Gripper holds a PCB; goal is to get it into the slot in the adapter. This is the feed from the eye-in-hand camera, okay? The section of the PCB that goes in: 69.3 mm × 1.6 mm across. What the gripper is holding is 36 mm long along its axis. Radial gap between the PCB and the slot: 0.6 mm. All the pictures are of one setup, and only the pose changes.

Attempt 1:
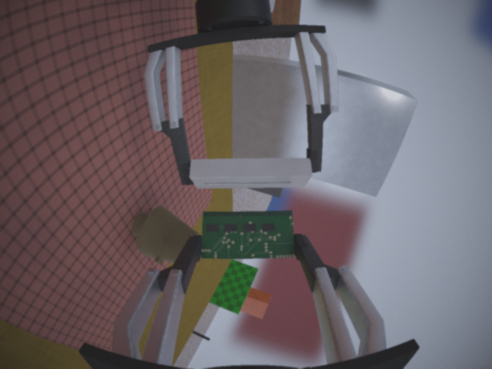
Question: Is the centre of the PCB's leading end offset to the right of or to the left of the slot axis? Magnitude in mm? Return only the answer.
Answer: 0 mm
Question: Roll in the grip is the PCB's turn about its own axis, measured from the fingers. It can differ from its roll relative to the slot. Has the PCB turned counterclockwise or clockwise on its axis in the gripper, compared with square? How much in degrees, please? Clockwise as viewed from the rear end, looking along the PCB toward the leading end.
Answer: 0 degrees
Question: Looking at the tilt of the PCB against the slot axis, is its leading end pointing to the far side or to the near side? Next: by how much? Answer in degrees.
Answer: 0 degrees
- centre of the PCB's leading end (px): [247, 211]

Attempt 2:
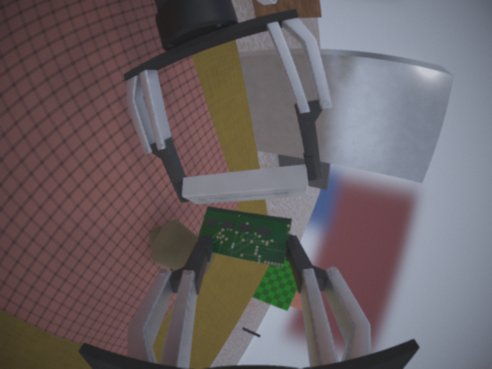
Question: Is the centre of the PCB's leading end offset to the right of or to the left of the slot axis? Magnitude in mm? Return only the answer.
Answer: 5 mm right
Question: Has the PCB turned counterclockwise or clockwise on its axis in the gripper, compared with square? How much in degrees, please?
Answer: 12 degrees counterclockwise
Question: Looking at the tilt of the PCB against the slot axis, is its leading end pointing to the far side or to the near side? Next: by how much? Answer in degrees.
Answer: 6 degrees to the far side
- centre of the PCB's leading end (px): [247, 212]

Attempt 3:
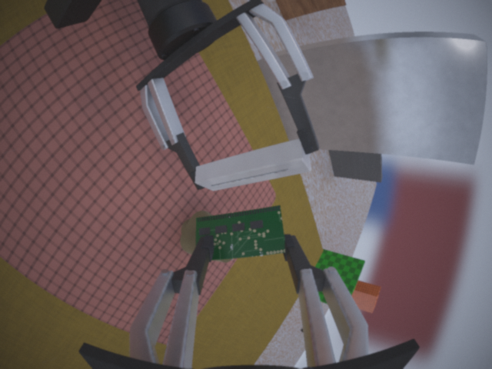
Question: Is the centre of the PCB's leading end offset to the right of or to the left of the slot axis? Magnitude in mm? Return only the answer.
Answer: 8 mm left
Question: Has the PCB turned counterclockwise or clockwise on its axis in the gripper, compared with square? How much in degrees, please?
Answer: 14 degrees counterclockwise
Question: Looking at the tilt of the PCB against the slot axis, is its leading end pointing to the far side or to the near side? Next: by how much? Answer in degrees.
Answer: 9 degrees to the far side
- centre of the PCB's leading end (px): [236, 212]

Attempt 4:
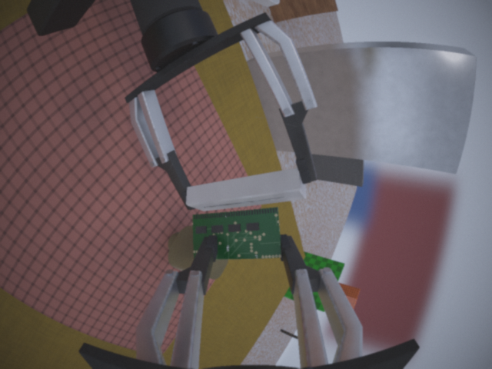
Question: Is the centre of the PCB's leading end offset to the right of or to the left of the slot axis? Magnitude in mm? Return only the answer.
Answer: 6 mm left
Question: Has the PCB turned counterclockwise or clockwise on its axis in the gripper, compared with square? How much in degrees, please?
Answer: 16 degrees counterclockwise
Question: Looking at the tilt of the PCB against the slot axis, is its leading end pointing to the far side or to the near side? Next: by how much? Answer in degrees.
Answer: 4 degrees to the near side
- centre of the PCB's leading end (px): [232, 211]

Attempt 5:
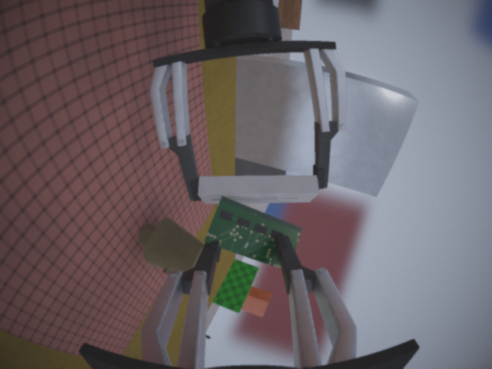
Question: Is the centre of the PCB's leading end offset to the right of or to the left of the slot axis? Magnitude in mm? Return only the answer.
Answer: 7 mm right
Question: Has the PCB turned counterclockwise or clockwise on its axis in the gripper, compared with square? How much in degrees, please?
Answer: 16 degrees clockwise
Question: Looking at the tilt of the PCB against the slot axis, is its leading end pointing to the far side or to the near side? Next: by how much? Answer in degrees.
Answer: 2 degrees to the far side
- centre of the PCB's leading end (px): [263, 212]

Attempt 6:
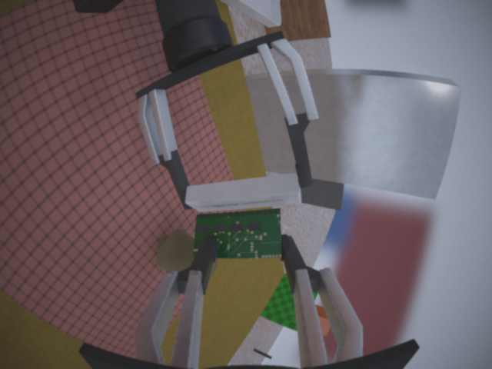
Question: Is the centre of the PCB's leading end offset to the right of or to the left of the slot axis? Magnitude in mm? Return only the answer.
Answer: 2 mm left
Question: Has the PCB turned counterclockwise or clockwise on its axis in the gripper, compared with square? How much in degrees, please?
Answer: 17 degrees counterclockwise
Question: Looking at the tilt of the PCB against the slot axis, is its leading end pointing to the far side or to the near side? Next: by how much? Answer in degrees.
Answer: 0 degrees
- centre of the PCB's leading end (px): [235, 211]
